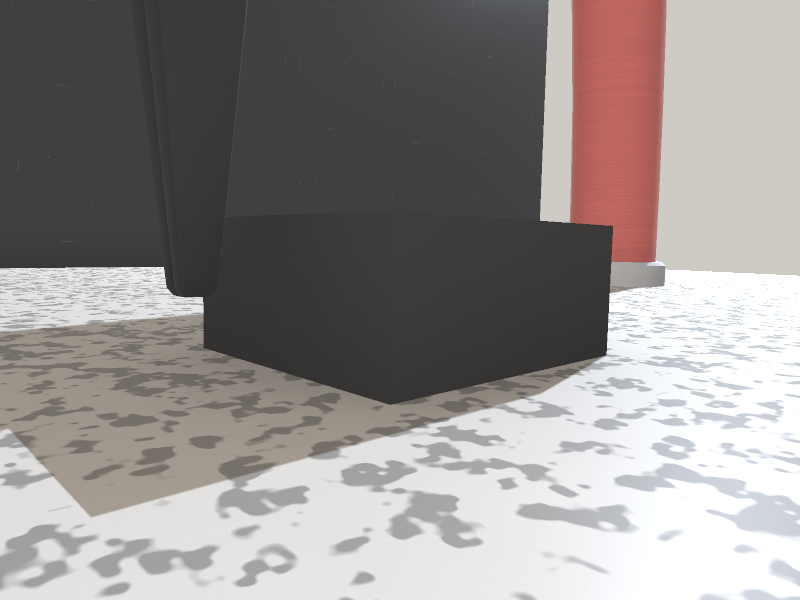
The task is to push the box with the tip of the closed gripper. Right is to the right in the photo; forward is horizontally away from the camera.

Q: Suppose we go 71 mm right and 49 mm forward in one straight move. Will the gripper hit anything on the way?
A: Yes.
